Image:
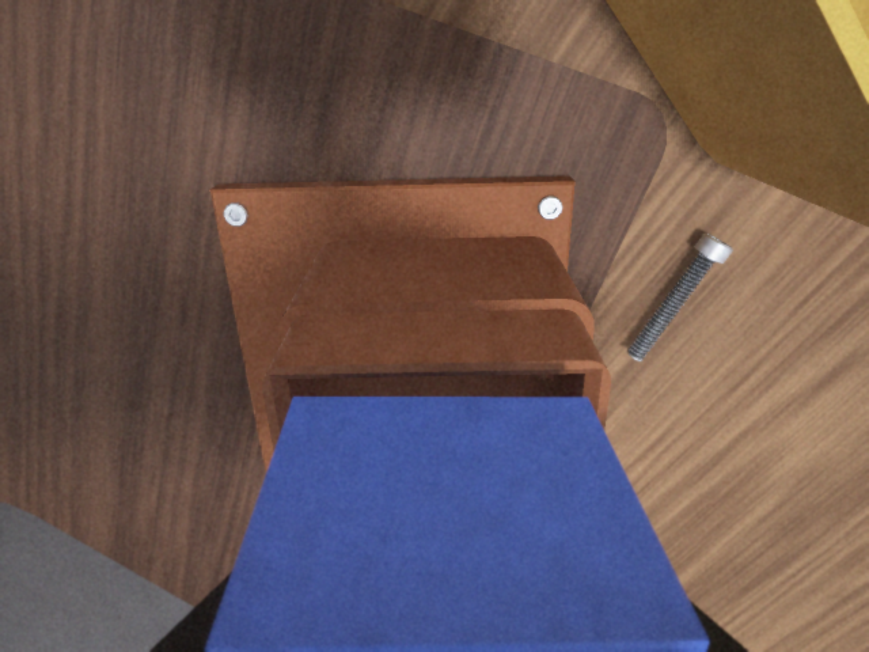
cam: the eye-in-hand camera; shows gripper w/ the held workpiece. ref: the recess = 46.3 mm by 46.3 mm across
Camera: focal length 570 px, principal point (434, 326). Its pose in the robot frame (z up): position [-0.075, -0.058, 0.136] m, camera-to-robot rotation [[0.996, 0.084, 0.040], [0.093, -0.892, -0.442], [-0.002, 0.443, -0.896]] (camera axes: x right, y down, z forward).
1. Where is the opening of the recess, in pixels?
(438, 498)
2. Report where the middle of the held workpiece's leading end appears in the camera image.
(438, 507)
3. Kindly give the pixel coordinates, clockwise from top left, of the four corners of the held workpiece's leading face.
(293, 395), (586, 395), (554, 596), (314, 599)
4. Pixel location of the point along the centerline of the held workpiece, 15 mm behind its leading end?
(442, 593)
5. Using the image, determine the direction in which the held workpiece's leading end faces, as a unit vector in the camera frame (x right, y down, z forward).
[-0.03, -0.44, 0.90]
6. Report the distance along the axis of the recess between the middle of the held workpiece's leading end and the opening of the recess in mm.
10 mm
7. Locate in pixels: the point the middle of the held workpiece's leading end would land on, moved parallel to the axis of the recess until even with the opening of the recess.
(437, 462)
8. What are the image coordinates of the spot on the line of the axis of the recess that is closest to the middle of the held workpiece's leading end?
(439, 545)
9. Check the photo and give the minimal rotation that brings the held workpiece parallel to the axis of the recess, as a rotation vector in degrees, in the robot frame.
[1, -2, 0]
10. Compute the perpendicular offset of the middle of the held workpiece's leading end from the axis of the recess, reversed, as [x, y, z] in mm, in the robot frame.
[0.9, -7.8, 0.0]
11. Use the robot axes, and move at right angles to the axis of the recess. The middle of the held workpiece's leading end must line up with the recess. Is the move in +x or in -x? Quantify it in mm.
1 mm +x
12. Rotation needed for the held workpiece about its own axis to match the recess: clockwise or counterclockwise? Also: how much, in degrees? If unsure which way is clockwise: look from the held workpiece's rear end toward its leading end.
3 deg counterclockwise
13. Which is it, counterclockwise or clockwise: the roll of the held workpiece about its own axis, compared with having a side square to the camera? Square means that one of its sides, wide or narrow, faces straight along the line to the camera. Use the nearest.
Clockwise
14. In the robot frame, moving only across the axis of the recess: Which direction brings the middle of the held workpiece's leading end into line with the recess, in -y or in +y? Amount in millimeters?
8 mm -y
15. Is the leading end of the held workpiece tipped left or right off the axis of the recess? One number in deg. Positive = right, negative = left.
-2
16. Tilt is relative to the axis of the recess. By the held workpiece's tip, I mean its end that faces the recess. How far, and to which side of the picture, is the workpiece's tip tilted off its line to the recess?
2° to the left
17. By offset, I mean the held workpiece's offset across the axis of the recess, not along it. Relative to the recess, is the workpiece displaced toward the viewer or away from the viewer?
Toward the viewer
